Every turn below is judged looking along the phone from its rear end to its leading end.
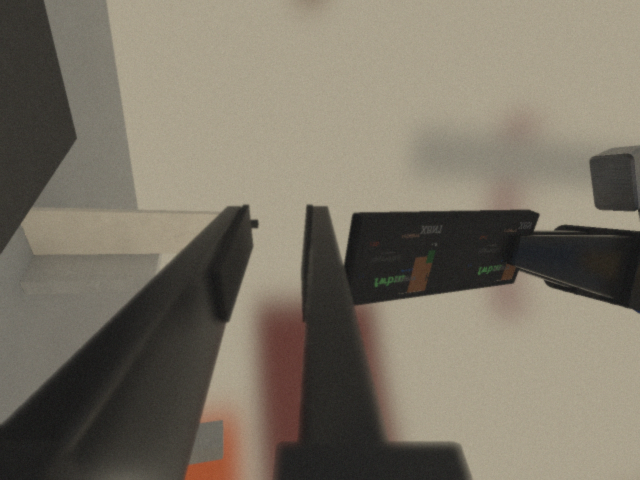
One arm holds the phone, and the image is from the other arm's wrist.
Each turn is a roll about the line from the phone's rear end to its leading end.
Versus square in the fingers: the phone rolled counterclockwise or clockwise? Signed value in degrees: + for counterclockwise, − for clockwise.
+16
